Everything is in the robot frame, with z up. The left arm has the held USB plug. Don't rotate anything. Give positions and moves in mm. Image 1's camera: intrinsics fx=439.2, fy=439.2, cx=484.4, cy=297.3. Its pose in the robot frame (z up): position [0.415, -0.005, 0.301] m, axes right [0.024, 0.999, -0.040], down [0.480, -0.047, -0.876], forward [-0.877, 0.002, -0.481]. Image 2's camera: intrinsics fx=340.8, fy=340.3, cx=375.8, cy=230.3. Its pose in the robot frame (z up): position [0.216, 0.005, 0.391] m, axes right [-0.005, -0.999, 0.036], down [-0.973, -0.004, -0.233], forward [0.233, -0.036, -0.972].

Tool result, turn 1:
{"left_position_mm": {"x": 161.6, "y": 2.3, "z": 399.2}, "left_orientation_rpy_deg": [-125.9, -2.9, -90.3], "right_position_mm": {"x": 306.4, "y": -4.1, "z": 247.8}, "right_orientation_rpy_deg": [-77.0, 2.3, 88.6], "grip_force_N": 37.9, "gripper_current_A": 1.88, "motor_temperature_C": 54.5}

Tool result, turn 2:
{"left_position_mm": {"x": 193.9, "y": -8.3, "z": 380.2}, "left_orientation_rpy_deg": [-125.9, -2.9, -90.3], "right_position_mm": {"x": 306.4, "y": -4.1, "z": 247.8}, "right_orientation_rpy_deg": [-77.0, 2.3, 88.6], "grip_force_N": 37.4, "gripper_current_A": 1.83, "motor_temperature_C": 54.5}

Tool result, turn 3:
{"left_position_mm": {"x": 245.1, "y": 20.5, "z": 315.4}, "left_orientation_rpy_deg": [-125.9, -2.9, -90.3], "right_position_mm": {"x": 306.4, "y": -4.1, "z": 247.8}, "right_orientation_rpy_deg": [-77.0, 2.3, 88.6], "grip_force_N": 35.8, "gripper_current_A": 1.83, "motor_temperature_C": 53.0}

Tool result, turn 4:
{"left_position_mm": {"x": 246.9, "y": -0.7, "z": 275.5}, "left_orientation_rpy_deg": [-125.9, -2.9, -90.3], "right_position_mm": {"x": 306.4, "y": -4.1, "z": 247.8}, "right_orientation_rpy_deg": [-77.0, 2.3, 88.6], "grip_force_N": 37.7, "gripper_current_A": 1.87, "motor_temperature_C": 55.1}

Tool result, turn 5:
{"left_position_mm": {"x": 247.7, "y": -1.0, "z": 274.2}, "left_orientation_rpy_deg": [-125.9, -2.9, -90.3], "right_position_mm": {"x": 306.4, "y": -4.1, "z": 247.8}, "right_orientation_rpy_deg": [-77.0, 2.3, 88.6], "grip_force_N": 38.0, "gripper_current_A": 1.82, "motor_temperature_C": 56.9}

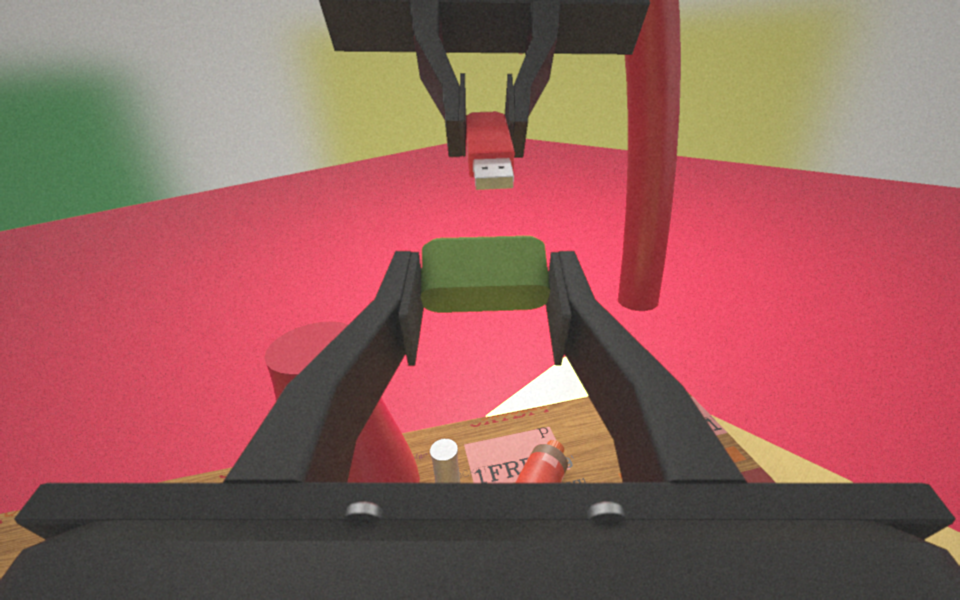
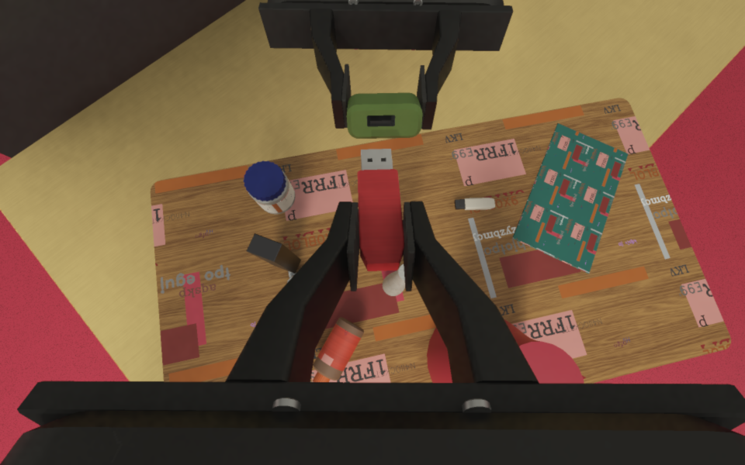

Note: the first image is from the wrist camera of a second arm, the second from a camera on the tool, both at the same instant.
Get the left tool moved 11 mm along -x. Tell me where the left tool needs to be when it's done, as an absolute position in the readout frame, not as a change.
{"x": 236.7, "y": -1.0, "z": 274.2}
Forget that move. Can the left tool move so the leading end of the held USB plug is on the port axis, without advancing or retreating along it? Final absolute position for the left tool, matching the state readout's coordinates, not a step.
{"x": 249.4, "y": -3.8, "z": 276.5}
